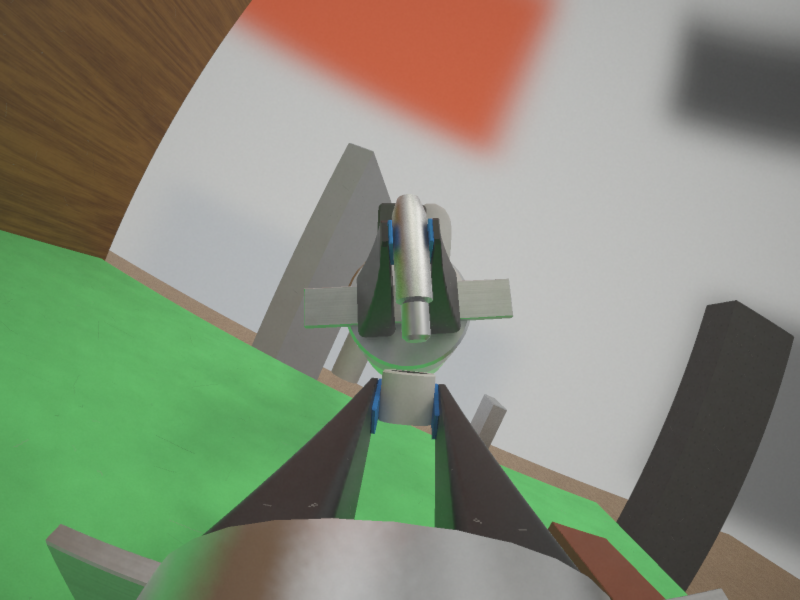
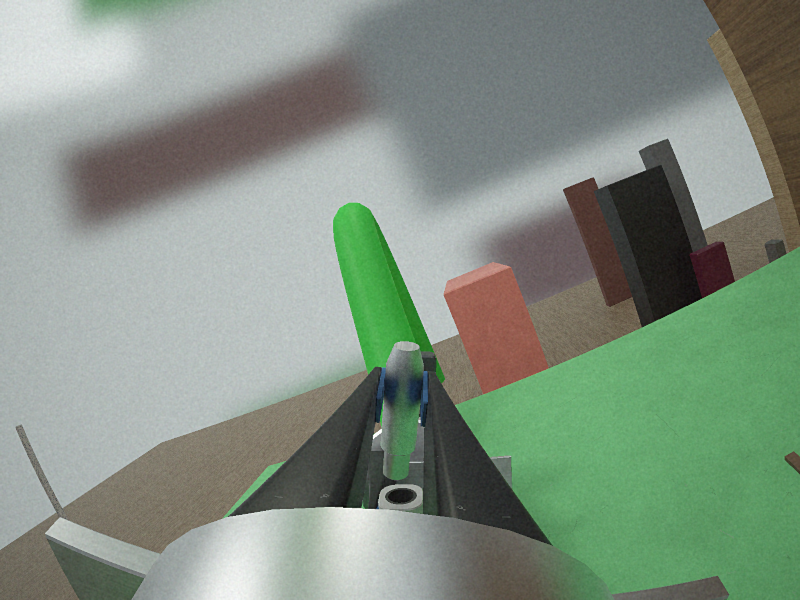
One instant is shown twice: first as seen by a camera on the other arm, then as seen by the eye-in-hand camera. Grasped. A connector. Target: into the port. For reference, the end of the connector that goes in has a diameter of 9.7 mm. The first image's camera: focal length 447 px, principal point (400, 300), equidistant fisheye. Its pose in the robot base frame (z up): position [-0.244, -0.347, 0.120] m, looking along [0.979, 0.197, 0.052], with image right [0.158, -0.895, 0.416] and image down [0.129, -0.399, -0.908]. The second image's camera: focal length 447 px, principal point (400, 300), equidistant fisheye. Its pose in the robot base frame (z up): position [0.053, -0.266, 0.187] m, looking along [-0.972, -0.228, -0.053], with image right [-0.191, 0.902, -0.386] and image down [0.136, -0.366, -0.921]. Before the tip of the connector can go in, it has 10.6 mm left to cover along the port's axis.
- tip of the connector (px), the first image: (416, 341)
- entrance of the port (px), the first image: (409, 372)
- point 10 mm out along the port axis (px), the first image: (412, 342)
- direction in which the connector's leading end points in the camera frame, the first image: [0.05, 0.97, -0.26]
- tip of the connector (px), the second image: (395, 474)
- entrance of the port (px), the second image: (400, 496)
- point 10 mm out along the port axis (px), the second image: (399, 474)
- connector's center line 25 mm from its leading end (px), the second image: (400, 419)
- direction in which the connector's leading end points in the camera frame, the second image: [-0.07, 0.96, 0.27]
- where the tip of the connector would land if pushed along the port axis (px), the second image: (397, 497)
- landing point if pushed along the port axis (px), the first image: (413, 372)

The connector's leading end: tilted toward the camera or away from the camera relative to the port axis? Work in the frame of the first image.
toward

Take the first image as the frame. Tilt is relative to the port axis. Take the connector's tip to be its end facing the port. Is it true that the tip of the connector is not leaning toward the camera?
No

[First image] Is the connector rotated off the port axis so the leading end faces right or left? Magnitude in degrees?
8° right

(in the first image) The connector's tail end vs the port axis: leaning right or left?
left

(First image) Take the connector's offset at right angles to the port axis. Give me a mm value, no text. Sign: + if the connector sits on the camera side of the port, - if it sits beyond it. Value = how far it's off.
-1.3

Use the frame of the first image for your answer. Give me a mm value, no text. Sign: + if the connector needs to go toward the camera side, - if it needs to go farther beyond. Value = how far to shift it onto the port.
1.3

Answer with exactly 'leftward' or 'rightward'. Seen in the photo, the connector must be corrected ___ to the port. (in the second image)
rightward

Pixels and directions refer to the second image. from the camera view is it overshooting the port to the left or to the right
to the left
